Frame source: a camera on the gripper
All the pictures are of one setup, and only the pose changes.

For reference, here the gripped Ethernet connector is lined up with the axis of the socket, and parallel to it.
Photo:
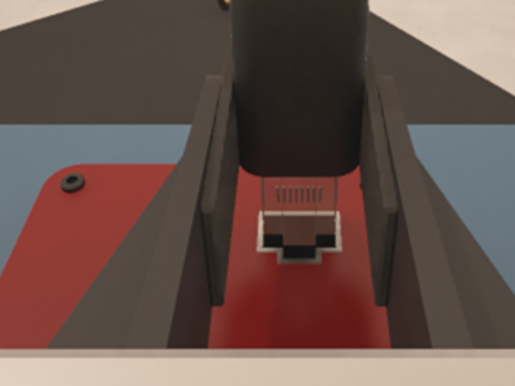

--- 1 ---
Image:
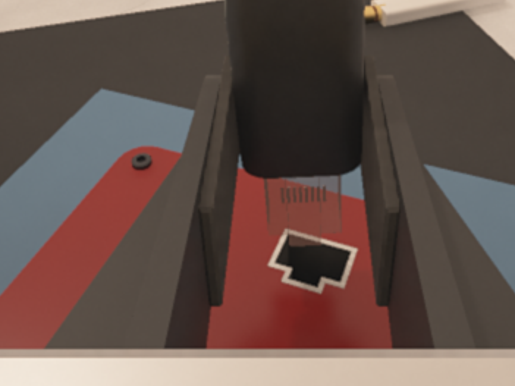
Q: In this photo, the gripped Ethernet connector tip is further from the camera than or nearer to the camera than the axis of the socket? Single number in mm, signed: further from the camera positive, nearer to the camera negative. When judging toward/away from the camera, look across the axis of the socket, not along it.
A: -1.6
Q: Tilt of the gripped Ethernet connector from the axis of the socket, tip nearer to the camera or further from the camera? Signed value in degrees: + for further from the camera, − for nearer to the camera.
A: 0
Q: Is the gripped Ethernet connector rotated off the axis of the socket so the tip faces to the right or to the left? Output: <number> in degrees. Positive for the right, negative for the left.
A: 2
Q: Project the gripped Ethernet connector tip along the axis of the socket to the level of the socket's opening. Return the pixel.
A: [304, 264]
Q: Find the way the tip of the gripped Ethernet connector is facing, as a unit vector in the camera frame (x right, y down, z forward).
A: [0.04, 0.85, 0.52]

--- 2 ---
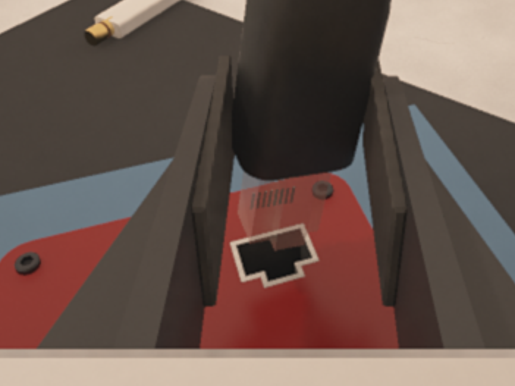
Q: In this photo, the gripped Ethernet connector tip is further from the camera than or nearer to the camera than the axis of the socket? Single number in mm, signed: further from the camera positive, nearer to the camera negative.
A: -3.0
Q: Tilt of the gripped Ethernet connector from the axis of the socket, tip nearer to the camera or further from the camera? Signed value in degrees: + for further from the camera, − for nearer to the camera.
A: -3
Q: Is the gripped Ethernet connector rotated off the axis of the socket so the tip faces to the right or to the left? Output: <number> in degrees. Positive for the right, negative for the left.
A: -9
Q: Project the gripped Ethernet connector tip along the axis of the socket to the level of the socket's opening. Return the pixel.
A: [279, 265]
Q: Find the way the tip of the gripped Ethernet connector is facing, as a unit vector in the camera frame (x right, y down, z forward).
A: [-0.15, 0.87, 0.47]

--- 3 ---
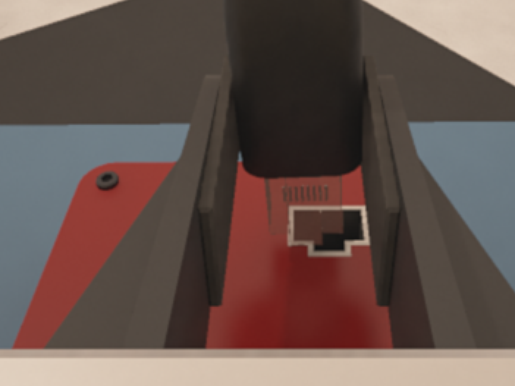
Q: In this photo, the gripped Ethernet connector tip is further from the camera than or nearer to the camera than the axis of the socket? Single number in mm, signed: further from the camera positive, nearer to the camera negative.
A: -3.2
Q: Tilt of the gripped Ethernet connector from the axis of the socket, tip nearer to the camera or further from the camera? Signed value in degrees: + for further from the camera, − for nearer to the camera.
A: 0
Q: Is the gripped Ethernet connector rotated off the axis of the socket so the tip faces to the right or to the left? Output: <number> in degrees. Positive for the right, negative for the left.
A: 2
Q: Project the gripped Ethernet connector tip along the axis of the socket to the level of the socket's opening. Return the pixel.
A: [306, 239]
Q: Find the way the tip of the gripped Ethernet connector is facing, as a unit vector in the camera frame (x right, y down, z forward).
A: [0.05, 0.85, 0.53]

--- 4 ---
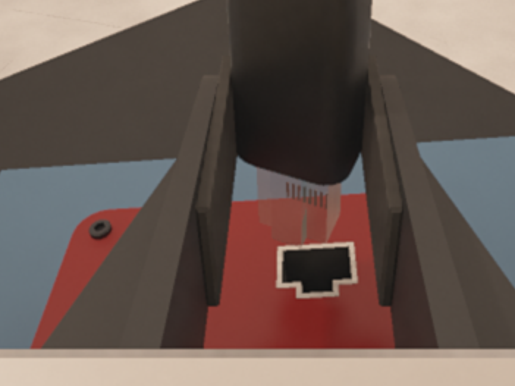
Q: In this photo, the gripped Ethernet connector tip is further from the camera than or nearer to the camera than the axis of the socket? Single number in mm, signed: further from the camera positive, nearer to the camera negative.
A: -0.3
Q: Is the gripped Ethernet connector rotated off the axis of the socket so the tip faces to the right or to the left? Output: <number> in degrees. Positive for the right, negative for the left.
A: -5
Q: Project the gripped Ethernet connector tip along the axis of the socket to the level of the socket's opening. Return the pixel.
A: [305, 267]
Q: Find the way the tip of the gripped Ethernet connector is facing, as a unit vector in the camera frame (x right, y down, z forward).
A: [0.00, 0.85, 0.52]

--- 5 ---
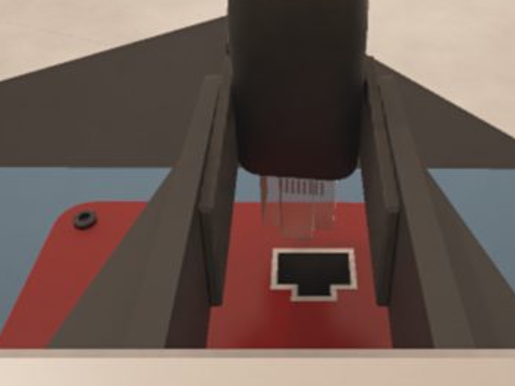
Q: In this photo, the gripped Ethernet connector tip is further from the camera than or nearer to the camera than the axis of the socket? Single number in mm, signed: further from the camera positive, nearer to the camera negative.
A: 5.3
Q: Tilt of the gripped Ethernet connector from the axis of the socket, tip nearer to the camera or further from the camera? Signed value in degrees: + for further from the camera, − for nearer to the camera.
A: 10
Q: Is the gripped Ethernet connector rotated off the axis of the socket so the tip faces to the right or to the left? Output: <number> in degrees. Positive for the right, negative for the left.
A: 0
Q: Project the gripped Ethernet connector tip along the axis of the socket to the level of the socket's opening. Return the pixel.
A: [299, 244]
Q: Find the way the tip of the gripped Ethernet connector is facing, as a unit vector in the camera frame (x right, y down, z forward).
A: [0.00, 0.80, 0.60]

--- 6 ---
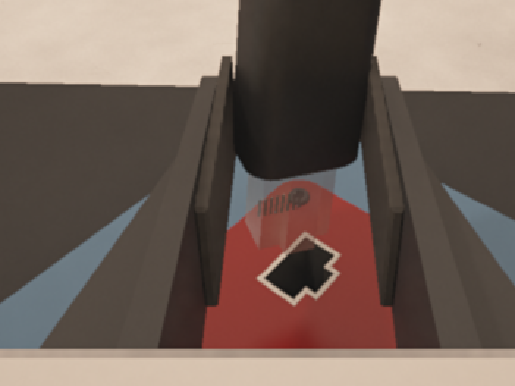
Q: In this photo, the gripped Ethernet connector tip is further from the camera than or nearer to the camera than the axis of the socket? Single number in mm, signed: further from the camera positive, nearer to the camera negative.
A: -5.6
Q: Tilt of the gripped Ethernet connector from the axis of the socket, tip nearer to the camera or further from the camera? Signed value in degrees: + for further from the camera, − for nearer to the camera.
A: -7
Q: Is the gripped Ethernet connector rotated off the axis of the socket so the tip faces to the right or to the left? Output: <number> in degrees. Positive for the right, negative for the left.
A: -5
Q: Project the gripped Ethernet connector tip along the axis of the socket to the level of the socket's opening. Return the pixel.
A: [287, 293]
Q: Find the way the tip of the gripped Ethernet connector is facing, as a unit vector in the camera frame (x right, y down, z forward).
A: [-0.09, 0.90, 0.42]
